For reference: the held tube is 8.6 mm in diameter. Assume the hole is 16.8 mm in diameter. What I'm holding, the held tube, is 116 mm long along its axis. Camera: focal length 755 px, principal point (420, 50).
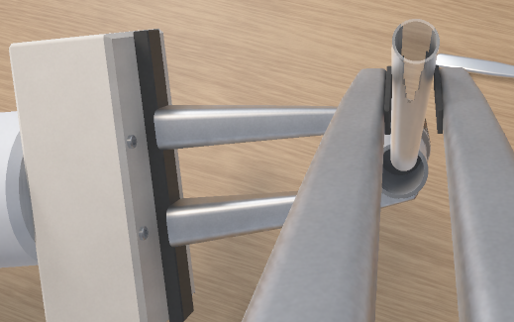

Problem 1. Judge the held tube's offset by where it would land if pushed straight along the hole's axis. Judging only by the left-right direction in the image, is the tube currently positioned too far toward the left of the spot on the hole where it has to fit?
No
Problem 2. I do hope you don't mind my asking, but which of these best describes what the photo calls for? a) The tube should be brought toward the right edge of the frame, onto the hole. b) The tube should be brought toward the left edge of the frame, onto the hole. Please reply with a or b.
b
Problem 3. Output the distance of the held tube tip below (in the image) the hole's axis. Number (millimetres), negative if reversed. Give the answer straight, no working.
-7.2
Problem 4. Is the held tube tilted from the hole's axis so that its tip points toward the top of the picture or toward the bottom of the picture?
down
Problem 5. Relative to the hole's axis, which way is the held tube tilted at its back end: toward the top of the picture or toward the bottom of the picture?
up
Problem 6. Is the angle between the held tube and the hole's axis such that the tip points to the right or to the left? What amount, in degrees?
left, 1 degree
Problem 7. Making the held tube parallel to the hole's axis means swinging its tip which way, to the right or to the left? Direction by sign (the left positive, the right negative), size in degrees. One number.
-1
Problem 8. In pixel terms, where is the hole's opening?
(399, 170)
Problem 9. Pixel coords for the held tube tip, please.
(403, 157)
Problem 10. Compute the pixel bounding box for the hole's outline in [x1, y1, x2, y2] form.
[375, 146, 424, 194]
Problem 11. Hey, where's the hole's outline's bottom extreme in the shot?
(399, 194)
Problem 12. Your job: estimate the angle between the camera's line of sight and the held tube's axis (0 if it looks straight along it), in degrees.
10 degrees
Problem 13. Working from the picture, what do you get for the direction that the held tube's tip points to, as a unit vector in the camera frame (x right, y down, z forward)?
[-0.04, 0.32, 0.95]
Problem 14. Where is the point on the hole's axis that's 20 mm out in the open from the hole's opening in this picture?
(399, 184)
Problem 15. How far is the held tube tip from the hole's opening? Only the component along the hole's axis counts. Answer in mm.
Can't tell exactly from nearly end-on: about 2 to 29 mm. A look from the side would help.
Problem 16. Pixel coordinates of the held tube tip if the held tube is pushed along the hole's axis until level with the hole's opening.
(403, 150)
